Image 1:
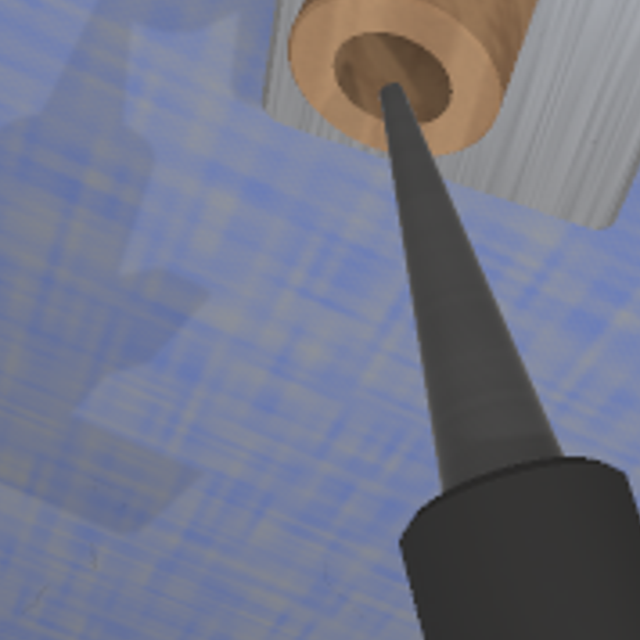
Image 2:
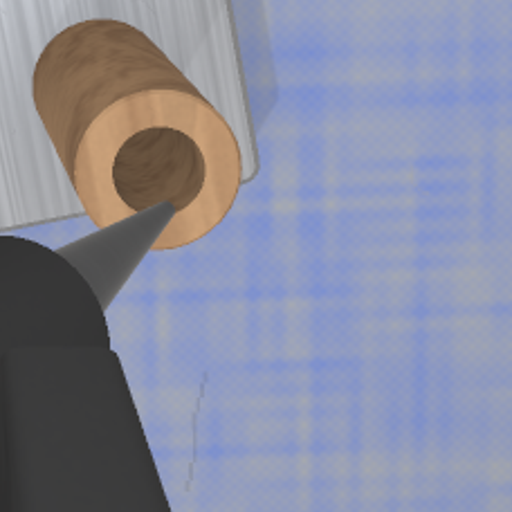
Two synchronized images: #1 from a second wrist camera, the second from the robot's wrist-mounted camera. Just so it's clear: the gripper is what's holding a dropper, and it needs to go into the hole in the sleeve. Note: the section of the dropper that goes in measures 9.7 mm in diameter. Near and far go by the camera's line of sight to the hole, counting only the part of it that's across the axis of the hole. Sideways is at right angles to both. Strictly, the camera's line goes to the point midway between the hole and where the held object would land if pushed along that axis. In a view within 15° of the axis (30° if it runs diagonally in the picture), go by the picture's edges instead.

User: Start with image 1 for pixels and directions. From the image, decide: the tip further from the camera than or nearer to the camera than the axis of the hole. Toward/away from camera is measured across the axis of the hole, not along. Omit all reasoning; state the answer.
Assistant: nearer
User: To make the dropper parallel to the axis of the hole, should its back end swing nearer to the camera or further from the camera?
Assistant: nearer
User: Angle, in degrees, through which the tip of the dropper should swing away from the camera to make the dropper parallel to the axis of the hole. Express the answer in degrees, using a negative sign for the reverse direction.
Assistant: +3
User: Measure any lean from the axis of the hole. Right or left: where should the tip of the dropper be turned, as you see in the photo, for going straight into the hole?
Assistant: right
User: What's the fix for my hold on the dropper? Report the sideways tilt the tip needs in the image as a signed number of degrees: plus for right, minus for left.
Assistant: 31°
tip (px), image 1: (390, 90)
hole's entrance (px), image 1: (392, 79)
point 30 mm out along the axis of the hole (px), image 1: (277, 357)
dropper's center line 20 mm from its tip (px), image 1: (453, 305)
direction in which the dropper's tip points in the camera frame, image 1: [-0.29, -0.87, 0.39]
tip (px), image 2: (166, 209)
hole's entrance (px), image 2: (158, 171)
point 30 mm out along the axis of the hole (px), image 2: (227, 272)
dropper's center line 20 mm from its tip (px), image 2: (95, 267)
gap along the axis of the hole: 4.0 mm
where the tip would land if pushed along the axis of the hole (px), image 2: (158, 197)
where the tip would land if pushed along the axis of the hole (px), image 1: (404, 57)
